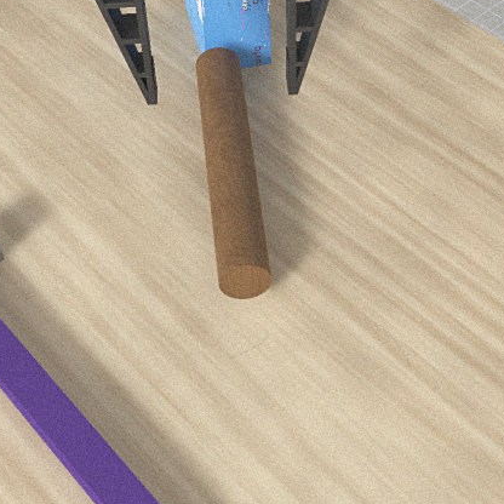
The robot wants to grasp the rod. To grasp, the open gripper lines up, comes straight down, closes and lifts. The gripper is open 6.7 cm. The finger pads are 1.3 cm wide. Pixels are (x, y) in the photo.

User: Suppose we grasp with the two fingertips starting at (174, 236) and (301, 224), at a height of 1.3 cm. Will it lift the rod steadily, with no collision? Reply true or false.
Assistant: true
